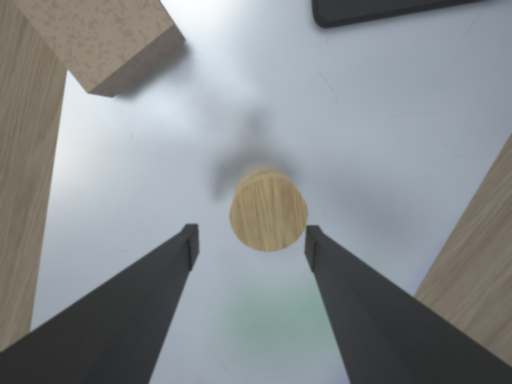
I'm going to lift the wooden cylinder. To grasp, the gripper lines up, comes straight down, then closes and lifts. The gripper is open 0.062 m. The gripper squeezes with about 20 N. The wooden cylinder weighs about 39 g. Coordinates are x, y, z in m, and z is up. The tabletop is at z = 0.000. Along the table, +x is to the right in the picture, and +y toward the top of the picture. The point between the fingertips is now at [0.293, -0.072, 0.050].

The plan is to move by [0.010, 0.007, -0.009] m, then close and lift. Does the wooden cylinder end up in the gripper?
No.

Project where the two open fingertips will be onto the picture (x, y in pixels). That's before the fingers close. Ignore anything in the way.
[218, 221] and [319, 222]

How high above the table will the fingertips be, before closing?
0.041 m

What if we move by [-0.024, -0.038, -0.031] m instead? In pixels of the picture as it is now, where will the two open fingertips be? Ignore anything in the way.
[178, 266] and [262, 267]
